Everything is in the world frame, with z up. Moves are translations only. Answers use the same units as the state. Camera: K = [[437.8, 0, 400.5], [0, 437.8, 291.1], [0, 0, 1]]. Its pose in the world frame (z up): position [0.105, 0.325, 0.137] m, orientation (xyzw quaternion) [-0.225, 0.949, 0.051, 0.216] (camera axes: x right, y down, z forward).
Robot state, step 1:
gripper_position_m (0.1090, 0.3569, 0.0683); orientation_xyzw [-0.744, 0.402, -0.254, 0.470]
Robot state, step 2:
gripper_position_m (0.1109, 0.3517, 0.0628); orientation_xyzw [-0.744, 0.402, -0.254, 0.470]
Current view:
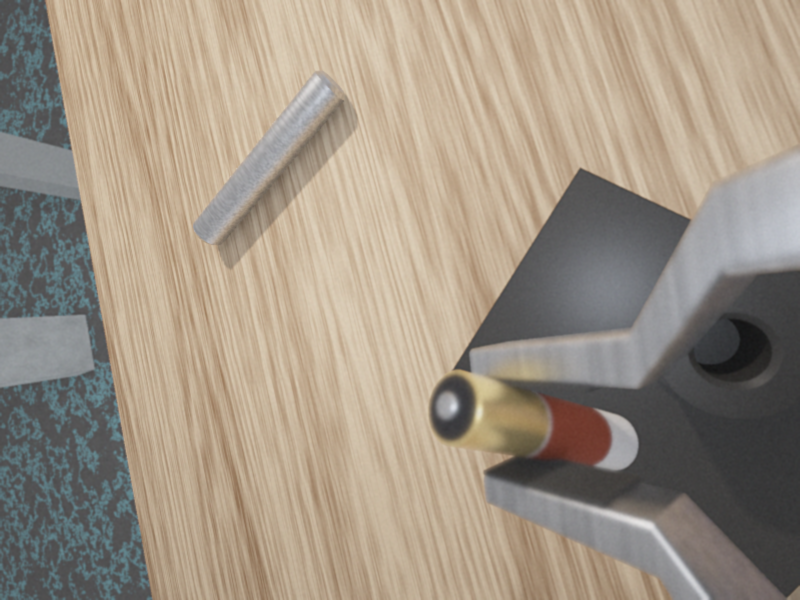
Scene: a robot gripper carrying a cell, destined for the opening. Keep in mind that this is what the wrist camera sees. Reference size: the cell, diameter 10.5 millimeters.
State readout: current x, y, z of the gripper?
(0.1109, 0.3517, 0.0628)
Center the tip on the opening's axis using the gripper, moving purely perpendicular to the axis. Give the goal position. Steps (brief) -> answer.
Now at (0.1109, 0.3517, 0.0628)
Move by (-0.0098, -0.0256, 0.0000)
x: 0.1109 - 0.0098 = 0.1011
y: 0.3517 - 0.0256 = 0.3261
z: 0.0628 + 0.0000 = 0.0628
Answer: (0.1011, 0.3261, 0.0628)
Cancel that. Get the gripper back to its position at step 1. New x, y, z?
(0.1090, 0.3569, 0.0683)
